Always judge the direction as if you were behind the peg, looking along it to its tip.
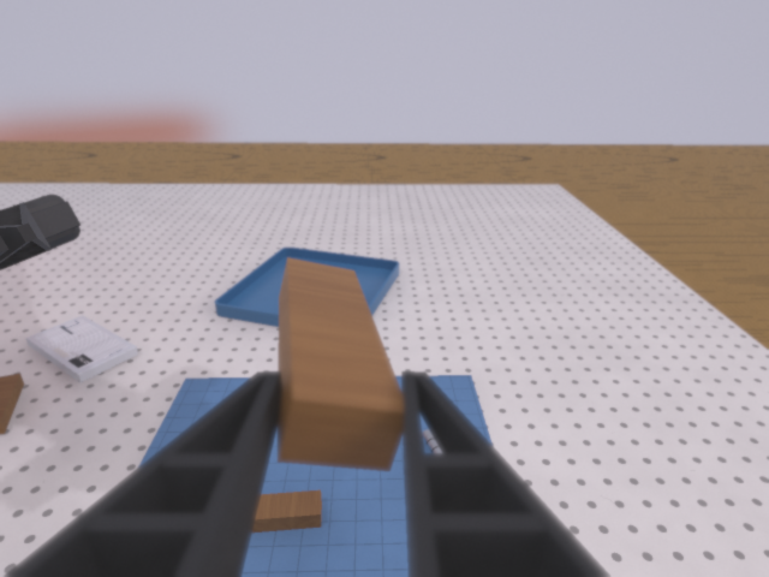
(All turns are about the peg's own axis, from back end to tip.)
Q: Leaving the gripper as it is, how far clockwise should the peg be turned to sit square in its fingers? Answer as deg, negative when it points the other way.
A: -16
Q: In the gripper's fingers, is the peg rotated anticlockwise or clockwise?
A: Clockwise
